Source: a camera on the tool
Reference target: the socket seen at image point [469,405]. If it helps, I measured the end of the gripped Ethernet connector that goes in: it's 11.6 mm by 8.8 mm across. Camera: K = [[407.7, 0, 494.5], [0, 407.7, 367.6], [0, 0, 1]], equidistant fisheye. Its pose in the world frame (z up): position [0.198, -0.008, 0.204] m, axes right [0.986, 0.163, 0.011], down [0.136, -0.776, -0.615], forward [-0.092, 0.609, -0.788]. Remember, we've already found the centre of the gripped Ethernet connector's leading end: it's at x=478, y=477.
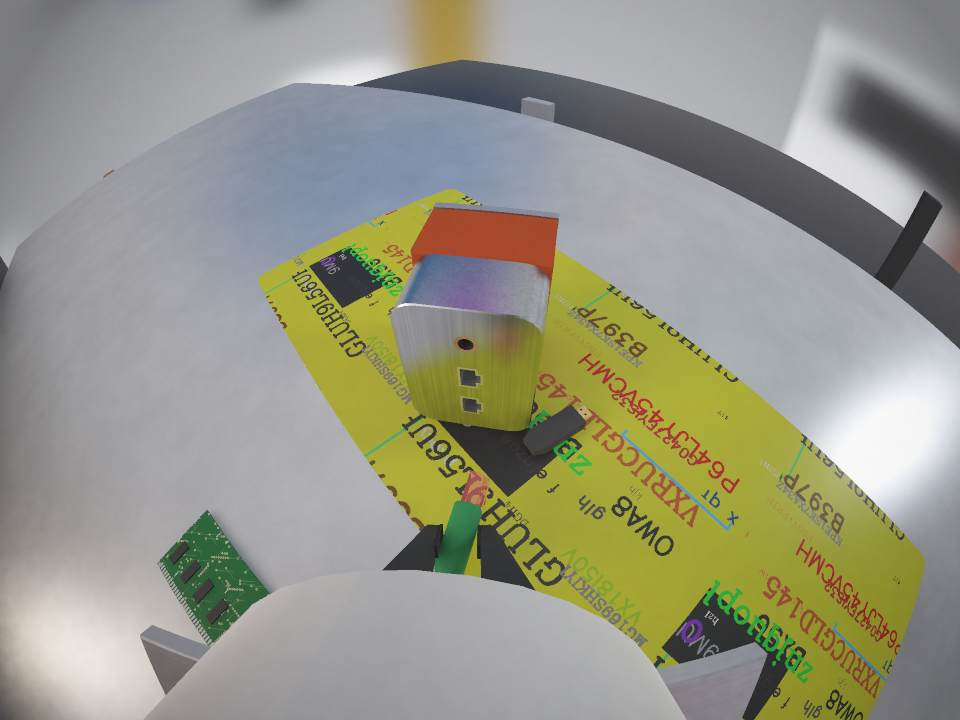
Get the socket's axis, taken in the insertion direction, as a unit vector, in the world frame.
[0.00, 1.00, 0.00]
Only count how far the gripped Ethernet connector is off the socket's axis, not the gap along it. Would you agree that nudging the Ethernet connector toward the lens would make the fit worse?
Yes
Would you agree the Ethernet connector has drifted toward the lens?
Yes
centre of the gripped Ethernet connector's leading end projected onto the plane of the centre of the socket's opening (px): x=492, y=407
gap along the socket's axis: 37 mm
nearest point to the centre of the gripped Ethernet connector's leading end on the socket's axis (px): x=453, y=473
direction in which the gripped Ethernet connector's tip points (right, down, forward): [0.26, -0.76, 0.60]
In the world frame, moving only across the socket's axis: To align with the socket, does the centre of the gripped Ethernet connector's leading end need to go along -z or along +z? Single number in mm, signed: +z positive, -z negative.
-1
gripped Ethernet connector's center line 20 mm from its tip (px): x=465, y=518
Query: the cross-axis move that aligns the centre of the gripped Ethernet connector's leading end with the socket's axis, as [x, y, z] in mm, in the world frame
[-11.2, 0.0, -0.7]
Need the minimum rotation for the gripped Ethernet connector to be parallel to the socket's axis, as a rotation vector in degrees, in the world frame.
[0, 0, 5]
